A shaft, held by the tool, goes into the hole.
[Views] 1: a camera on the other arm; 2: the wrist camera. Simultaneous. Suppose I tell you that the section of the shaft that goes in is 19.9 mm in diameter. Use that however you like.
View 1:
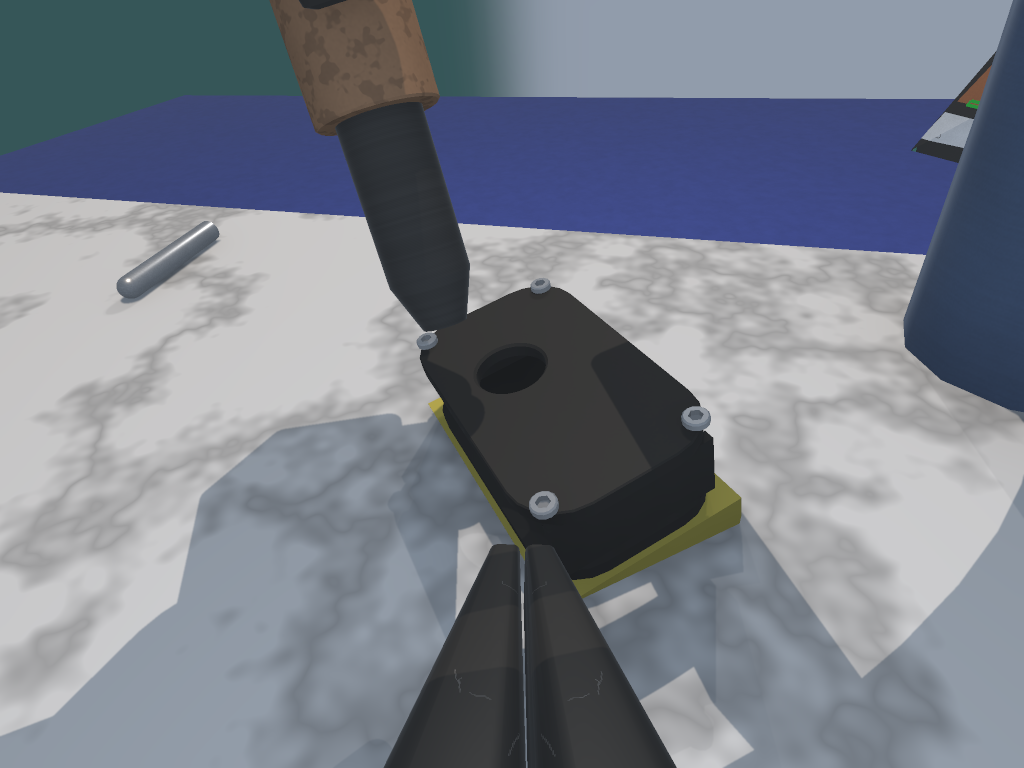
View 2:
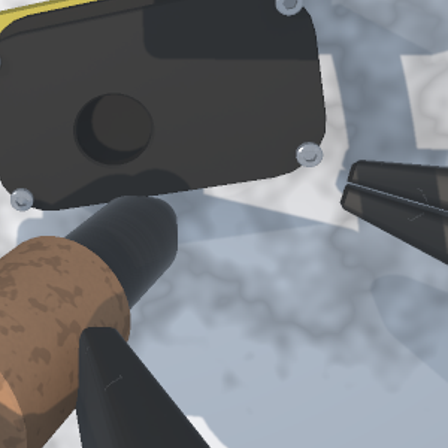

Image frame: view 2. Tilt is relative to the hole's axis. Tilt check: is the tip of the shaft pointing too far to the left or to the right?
right
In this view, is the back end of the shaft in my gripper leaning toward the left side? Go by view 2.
Yes
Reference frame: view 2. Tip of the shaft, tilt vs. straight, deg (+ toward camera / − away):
-5°
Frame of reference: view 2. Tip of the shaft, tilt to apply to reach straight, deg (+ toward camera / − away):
5°
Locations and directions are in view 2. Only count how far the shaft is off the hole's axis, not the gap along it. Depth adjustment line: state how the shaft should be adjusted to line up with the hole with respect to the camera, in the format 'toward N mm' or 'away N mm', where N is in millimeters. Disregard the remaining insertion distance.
toward 13 mm
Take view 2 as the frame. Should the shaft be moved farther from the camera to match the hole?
No
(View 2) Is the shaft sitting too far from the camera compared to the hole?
Yes
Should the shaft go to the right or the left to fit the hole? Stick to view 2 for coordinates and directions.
It should go to the left.
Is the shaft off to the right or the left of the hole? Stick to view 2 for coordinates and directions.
It's off to the right.
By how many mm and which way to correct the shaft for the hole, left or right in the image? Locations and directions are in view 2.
9 mm left
